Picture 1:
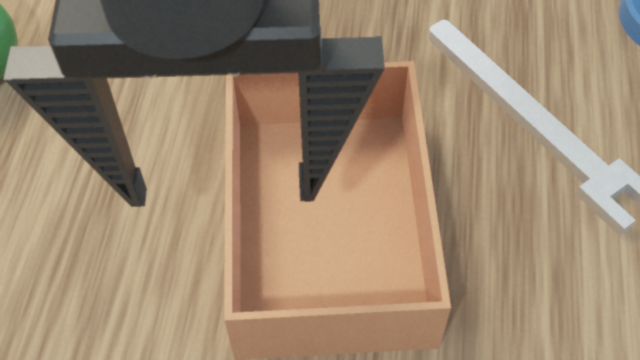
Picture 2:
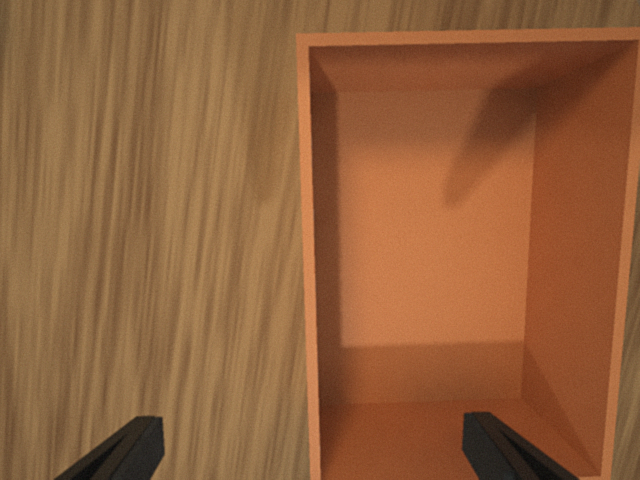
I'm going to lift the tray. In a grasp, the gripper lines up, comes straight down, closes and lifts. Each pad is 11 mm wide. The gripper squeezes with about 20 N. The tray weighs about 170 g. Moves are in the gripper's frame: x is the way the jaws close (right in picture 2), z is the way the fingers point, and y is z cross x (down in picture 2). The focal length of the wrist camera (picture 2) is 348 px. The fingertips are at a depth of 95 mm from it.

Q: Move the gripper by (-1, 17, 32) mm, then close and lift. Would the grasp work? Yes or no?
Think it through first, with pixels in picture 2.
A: Open fingertips: (202, 417) and (420, 414)
Their height above the table: 62 mm
Way in: clear.
Between the pads: nothing. They close 5 mm short of it.
Answer: No
